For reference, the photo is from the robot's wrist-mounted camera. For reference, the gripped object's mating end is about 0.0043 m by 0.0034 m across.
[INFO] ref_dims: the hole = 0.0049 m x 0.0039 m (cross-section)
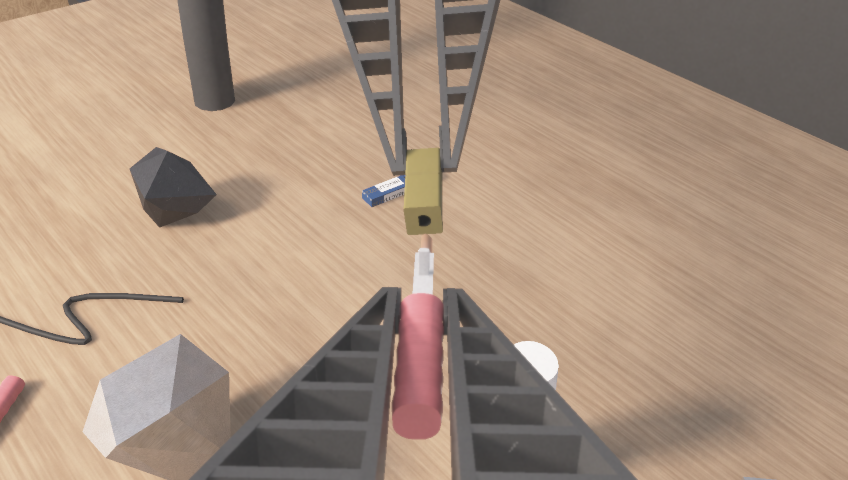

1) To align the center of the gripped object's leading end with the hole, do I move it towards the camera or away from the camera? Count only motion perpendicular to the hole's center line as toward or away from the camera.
Away
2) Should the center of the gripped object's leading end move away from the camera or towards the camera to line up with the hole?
Away
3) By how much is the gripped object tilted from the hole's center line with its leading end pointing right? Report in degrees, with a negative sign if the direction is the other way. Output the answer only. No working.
1
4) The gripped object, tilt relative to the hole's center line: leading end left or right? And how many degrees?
1° right
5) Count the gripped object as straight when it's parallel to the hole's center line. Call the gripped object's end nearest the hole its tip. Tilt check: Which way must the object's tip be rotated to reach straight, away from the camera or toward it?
The tip must be rotated 9° toward the camera.
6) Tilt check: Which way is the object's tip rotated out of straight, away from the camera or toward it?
The tip is rotated 9° away from the camera.
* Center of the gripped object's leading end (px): (425, 236)
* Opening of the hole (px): (423, 220)
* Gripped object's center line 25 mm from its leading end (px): (423, 287)
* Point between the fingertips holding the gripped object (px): (422, 297)
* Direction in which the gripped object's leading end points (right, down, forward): [0.03, -0.56, 0.83]
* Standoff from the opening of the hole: 8.3 mm
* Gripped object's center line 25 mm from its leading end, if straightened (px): (424, 297)
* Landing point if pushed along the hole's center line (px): (426, 217)
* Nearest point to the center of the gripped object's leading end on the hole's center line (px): (422, 239)
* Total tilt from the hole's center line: 9°
